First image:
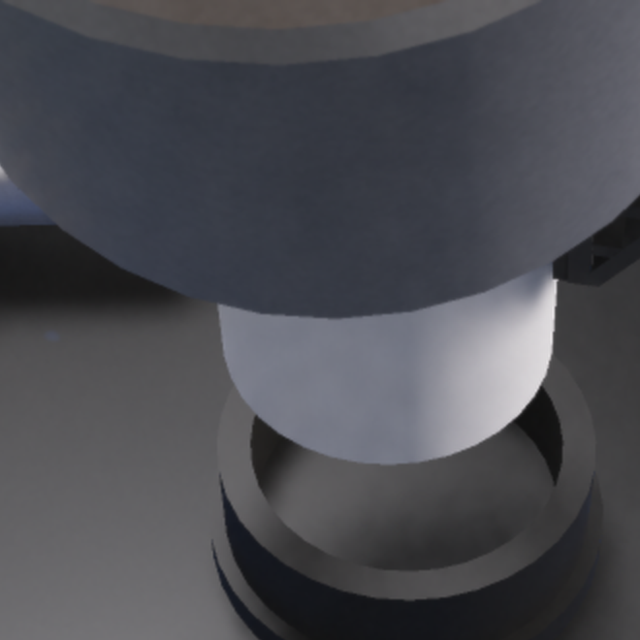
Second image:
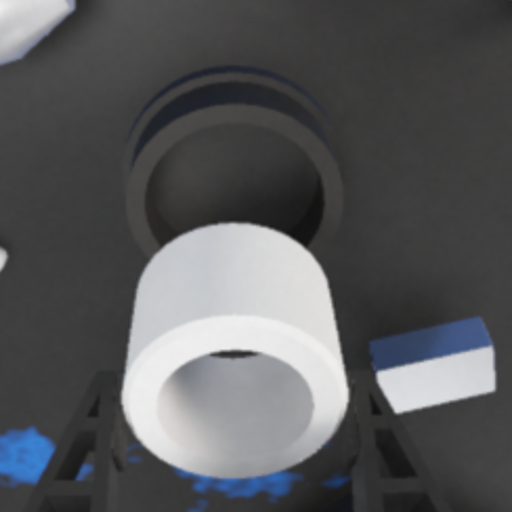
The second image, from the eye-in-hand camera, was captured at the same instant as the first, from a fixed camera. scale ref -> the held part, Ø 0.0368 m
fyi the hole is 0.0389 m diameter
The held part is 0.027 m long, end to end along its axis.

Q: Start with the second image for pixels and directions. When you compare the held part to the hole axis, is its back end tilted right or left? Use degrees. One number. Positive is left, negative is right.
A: 1
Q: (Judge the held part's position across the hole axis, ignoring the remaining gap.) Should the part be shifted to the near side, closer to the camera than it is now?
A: Yes
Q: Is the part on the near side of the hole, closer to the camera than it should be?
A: No
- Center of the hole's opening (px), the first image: x=407, y=441
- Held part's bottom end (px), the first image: x=388, y=332
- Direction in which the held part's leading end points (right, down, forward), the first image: [-0.03, 0.51, 0.86]
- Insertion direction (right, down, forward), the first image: [-0.04, 0.51, 0.86]
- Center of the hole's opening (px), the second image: x=235, y=205
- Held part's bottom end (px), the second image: x=232, y=307
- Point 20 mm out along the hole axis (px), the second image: x=237, y=256
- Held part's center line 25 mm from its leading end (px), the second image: x=235, y=399
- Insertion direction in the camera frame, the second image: [-0.01, -0.69, 0.73]
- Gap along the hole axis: 27.8 mm
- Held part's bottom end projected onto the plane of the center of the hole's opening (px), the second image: x=229, y=231
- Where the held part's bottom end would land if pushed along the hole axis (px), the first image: x=389, y=481
